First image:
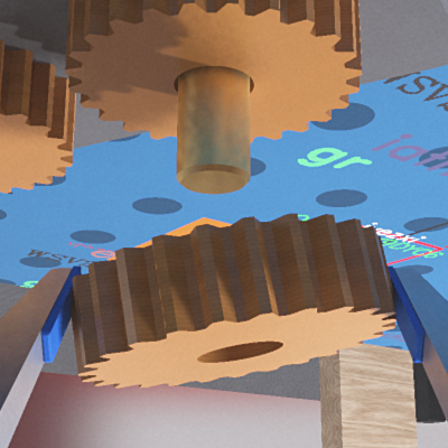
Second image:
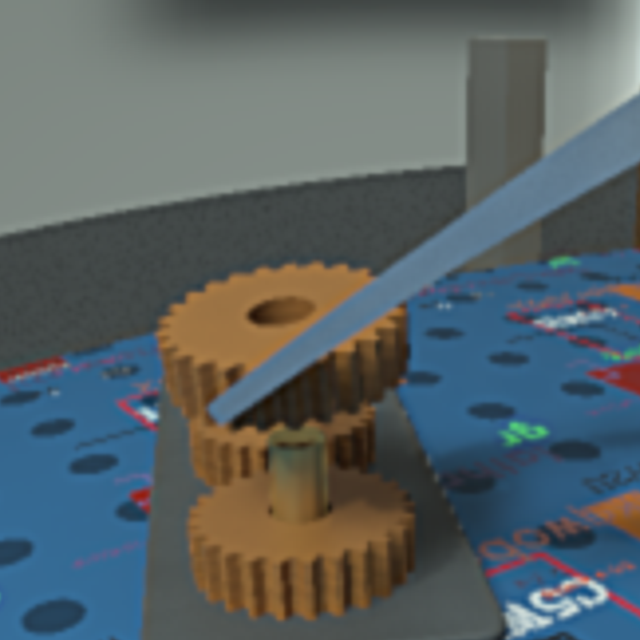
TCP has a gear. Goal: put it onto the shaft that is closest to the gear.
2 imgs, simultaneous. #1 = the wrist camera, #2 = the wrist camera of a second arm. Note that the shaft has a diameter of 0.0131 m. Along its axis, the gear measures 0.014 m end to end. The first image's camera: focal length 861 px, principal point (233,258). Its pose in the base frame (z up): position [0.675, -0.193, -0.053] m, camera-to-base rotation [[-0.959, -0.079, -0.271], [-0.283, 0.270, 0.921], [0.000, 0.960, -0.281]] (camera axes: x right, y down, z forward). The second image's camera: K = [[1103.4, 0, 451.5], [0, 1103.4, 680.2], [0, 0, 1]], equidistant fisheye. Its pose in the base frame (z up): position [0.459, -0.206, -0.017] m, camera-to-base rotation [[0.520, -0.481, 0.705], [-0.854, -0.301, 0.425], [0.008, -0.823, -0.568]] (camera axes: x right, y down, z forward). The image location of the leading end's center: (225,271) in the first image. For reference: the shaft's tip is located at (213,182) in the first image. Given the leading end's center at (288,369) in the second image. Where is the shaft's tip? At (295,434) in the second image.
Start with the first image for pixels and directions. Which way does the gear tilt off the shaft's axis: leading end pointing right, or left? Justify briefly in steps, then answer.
Leading end at (225,271)
10 mm back along its center line: (235,328)
If it were straight, that would be at (225,328)
The difference has a component of 10.3 px right
At about 5.98 px/mm, that's 10.3 / 5.98 = 1.7 mm
Its back end leans asin(1.7 / 10) = 10° that way, so its leading end points left
So: left

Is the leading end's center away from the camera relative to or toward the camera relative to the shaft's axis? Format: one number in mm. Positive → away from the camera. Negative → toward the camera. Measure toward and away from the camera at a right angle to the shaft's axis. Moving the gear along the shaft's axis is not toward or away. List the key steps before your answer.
The first image: leading end at (225,271), shaft at (213,182)
The second image: leading end at (288,369), shaft at (295,434)
Let g be the gap along the axis, d the offset away from the first image's camera, and s the offset to the right in the first image
s ≈ 2.2 mm
In the first image it looks 15.0 mm out along the axis: 0.93 g + 0.36 d = 15.0
In the second image it looks -0.8 mm across the axis (right is positive): -0.91 d - 0.41 s = -0.8
Solving: g = 16.2 mm, d = -0.1 mm
So: -0.1
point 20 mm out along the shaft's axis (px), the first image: (212,293)
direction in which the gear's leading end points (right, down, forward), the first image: [-0.17, -0.94, 0.28]
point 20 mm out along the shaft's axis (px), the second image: (291,349)
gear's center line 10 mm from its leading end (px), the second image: (283,328)
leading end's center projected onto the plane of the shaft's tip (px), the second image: (292,437)
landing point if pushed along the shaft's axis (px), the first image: (225,182)

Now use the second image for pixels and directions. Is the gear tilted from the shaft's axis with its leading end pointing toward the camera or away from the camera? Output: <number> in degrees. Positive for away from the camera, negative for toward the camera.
9

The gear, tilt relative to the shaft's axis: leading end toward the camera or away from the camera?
away
